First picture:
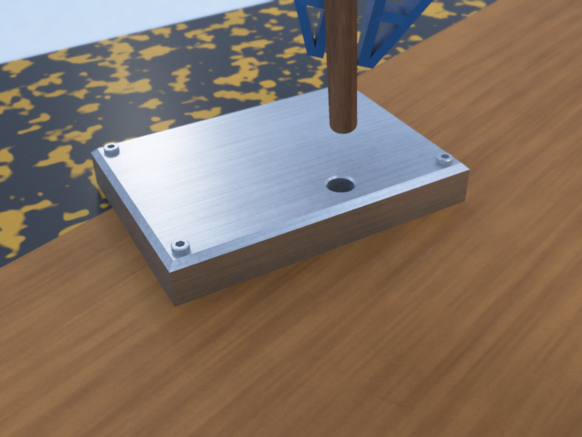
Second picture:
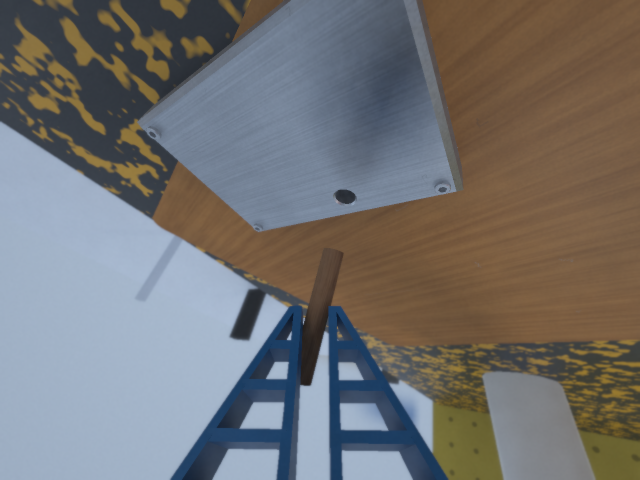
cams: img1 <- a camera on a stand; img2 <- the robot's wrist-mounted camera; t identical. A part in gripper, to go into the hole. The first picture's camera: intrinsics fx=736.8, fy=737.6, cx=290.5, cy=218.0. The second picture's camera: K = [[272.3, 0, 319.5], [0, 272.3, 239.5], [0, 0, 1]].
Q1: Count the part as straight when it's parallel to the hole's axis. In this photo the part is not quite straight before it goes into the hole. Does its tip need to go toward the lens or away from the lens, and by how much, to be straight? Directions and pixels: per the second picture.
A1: Away from the lens, 19°
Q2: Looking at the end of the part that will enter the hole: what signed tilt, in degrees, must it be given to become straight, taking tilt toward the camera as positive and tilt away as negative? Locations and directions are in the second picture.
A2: -19°
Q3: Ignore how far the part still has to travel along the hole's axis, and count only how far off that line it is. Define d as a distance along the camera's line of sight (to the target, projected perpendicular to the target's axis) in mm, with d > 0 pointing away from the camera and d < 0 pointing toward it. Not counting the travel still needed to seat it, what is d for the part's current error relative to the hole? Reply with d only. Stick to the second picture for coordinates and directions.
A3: 4
